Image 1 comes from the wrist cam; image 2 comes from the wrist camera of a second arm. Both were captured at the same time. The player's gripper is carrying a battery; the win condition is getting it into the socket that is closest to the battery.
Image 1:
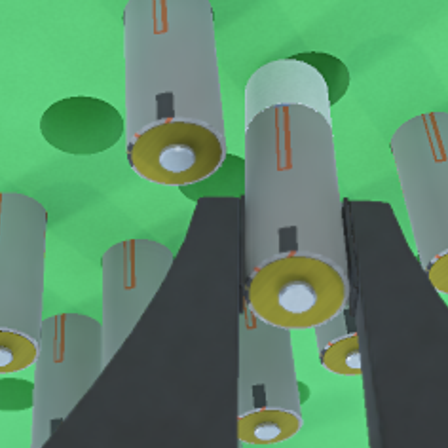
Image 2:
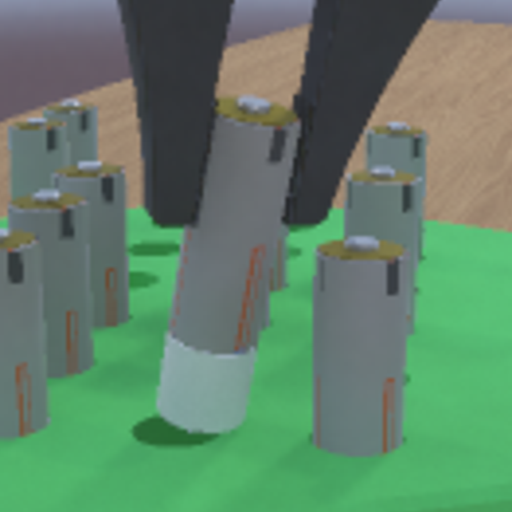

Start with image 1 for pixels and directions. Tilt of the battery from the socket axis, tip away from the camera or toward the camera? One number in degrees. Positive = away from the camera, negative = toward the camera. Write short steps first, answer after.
If it were straight, the battery would be seen about 44° from end-on
It's seen about 33° from end-on
Its back end leans 44 - 33 = 11° toward the camera, so its tip points away from the camera
So: 11
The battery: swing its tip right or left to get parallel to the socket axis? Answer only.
left
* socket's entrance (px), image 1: (307, 83)
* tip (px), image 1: (286, 93)
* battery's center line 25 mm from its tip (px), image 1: (290, 181)
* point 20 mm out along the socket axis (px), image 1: (323, 168)
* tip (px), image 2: (200, 411)
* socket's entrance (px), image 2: (177, 429)
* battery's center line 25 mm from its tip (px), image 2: (224, 267)
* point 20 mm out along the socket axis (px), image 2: (174, 308)
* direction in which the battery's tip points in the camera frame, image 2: [-0.20, 0.84, 0.50]
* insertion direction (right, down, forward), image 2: [-0.03, 0.92, 0.40]
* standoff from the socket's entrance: 2.3 mm
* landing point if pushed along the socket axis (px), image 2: (201, 425)
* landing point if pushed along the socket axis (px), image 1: (284, 84)
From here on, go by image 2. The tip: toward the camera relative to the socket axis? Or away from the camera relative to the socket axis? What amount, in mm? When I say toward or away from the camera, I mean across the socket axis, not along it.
away, 1.6 mm
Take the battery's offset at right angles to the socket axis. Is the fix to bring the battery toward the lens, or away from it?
Toward the lens, 1.6 mm.
